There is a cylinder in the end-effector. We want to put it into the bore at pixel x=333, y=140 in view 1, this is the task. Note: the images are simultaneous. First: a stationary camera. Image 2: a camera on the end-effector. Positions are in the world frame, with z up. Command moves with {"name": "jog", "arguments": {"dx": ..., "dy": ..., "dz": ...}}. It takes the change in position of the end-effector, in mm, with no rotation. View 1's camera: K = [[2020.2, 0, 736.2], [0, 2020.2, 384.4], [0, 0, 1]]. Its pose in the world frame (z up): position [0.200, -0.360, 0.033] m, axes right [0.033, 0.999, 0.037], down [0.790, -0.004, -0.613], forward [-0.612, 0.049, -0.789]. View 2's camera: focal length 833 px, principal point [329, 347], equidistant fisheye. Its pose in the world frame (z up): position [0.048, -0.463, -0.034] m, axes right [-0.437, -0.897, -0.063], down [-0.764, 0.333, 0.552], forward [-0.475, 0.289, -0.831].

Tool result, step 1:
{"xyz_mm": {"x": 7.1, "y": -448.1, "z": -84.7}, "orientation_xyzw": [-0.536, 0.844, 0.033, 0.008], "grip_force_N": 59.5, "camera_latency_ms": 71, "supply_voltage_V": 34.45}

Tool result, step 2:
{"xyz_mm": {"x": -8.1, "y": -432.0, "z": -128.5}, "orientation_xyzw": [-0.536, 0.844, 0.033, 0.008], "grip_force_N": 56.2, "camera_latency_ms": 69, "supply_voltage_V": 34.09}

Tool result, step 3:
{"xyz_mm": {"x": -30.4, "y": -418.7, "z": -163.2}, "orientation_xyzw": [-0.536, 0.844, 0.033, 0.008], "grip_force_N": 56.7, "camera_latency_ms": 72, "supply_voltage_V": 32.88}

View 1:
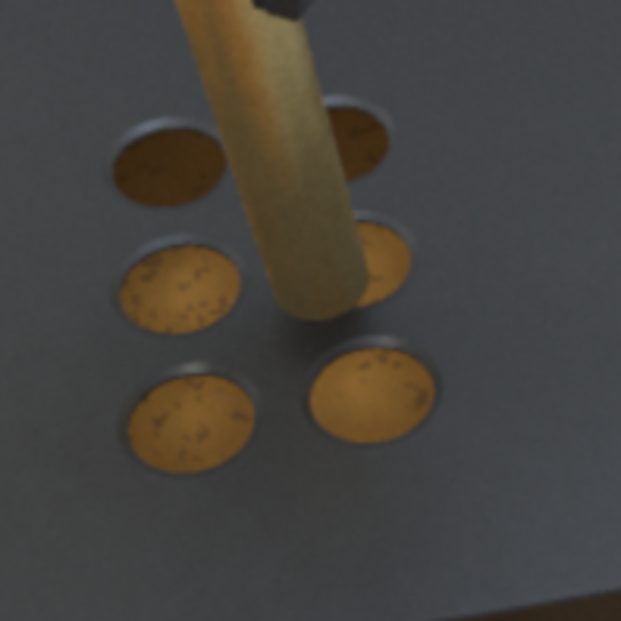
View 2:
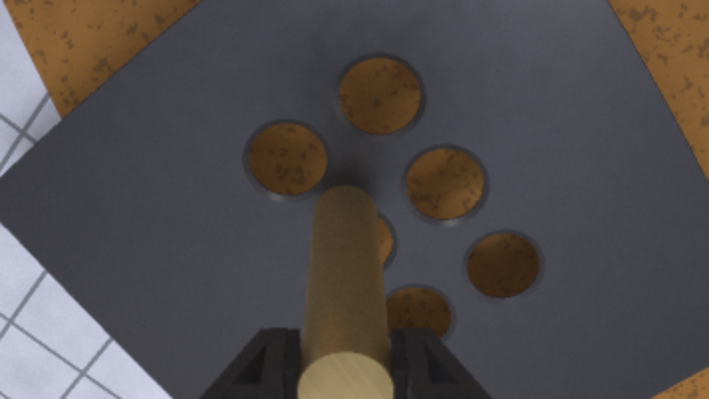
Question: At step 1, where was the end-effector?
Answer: {"x": 7.1, "y": -448.1, "z": -84.7}

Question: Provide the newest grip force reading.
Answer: 56.7 N

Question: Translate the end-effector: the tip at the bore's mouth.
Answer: {"name": "jog", "arguments": {"dx": -41.8, "dy": -2.6, "dz": -7.9}}

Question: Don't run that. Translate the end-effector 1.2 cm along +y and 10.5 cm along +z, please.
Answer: {"name": "jog", "arguments": {"dx": 0.0, "dy": 12.0, "dz": 105.0}}
